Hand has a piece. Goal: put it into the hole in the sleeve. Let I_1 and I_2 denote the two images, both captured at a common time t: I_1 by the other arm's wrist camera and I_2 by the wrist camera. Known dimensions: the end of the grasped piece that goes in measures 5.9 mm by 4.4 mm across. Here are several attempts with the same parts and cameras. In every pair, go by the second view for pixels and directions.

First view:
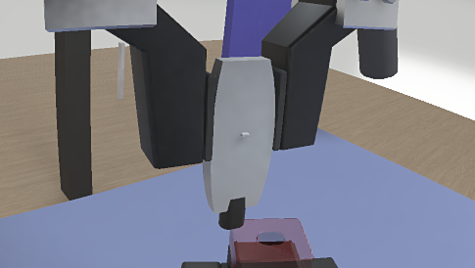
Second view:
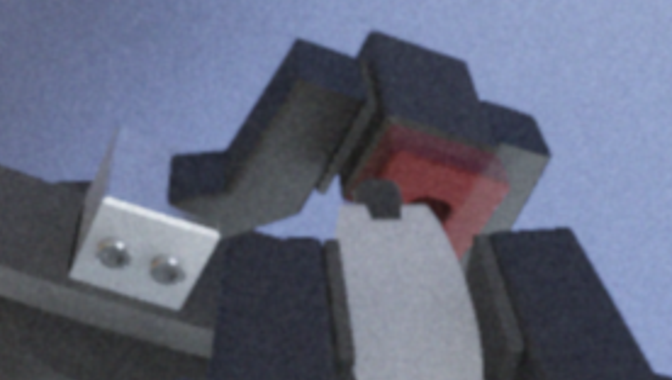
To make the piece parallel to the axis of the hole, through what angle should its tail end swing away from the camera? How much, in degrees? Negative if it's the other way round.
2
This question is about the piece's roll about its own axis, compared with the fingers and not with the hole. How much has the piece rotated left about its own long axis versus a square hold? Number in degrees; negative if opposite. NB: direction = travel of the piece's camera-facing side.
-1
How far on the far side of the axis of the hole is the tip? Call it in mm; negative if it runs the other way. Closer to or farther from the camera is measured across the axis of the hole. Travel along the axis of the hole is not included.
-7.3
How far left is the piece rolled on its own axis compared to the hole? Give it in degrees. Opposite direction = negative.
20

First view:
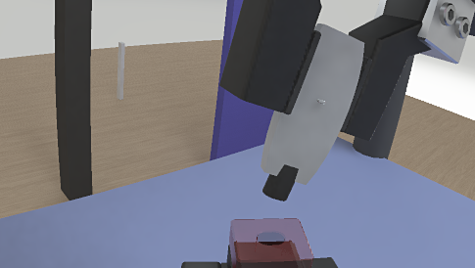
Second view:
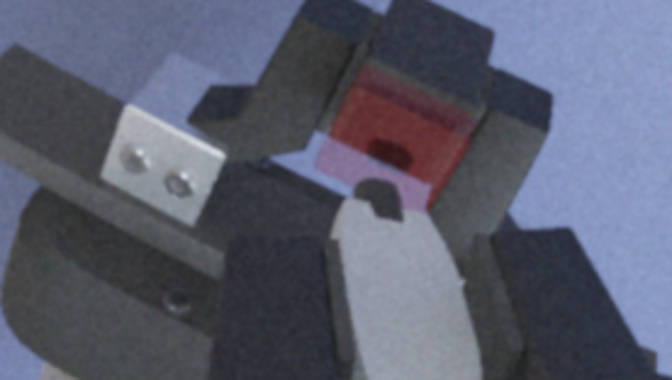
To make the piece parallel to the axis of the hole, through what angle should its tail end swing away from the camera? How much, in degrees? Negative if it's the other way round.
6
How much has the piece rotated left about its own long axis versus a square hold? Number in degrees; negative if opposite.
-16
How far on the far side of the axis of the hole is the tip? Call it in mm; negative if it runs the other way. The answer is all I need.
-2.1
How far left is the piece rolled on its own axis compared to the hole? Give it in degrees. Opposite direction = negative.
2

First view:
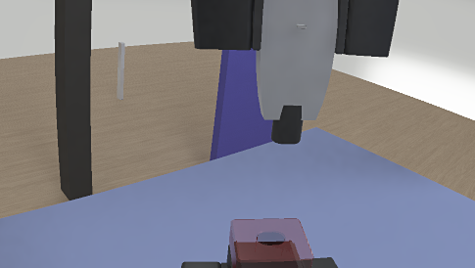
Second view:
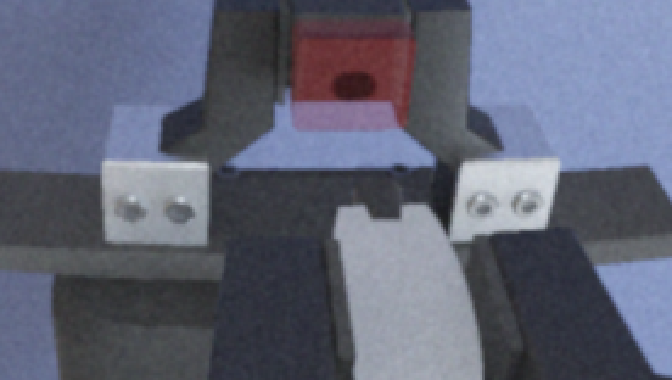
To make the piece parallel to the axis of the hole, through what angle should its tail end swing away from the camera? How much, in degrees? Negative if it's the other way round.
0
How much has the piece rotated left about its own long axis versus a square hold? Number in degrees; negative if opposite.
0
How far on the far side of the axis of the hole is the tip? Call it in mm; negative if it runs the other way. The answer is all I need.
0.0
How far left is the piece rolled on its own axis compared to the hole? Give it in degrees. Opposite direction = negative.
0

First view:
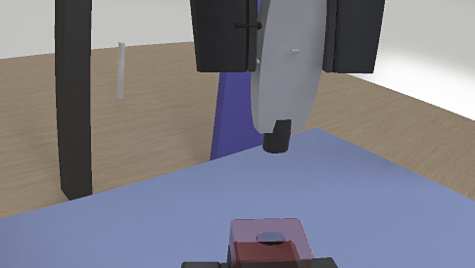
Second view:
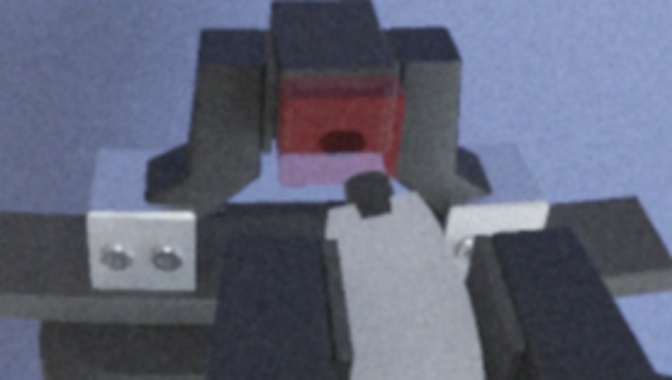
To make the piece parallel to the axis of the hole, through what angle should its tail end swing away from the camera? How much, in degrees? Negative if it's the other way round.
-2
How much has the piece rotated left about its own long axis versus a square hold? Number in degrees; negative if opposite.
12
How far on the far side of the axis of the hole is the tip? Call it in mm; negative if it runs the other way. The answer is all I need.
-7.6
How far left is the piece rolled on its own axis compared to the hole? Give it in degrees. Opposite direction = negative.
12

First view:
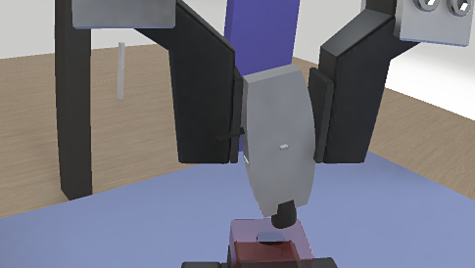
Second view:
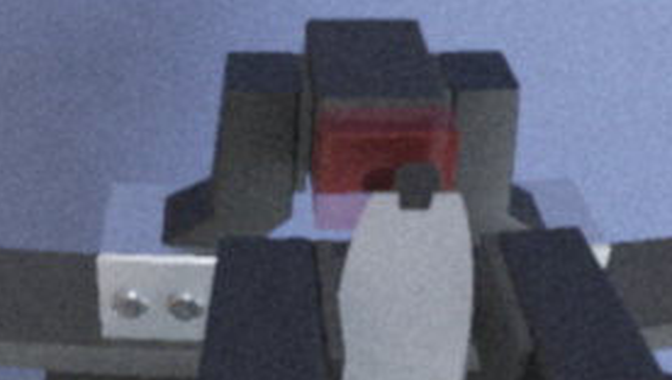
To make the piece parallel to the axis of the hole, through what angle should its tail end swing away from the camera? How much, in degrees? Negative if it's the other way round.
-4
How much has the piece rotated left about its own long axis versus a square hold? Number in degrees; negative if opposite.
10
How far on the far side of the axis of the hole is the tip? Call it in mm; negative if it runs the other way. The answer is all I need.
-1.9
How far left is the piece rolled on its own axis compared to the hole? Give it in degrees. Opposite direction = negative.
10
